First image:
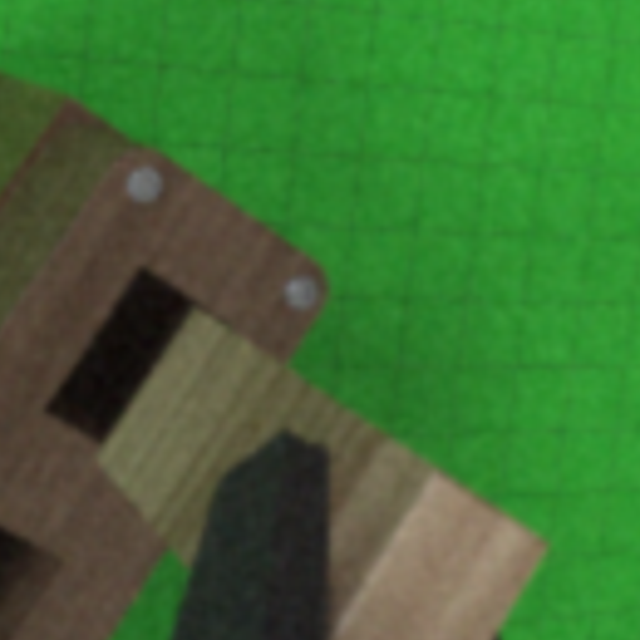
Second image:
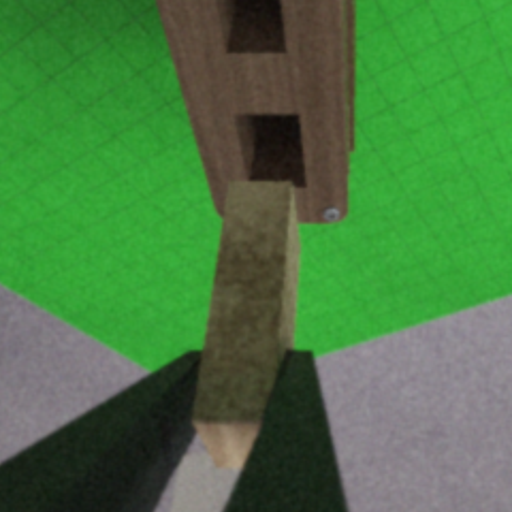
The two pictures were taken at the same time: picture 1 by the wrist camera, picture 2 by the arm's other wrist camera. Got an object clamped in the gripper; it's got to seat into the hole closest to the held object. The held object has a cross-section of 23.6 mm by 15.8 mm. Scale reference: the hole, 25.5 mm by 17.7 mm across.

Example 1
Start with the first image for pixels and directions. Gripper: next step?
It's lined up and straight, so push it straight in.
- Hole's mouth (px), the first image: [139, 366]
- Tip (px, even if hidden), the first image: [190, 409]
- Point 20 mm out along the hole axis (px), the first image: [183, 403]
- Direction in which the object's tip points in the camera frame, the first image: [-0.43, -0.13, 0.89]
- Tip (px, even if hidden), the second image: [267, 214]
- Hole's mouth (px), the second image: [272, 153]
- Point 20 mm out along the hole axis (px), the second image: [266, 204]
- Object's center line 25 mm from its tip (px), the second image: [259, 289]
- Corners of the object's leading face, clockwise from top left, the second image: [230, 181], [290, 181], [299, 244], [246, 244]
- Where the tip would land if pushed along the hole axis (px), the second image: [273, 153]
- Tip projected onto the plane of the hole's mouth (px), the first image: [138, 364]
